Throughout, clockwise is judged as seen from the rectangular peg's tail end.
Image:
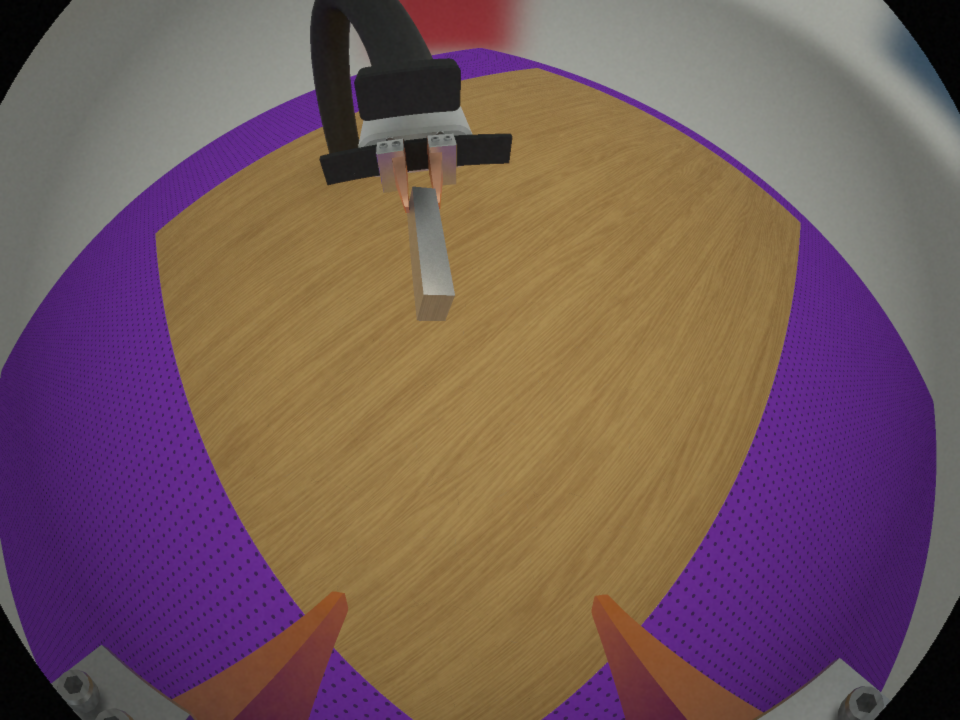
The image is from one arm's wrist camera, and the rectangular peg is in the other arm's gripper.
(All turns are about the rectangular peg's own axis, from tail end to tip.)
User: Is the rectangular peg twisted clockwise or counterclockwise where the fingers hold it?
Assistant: counterclockwise
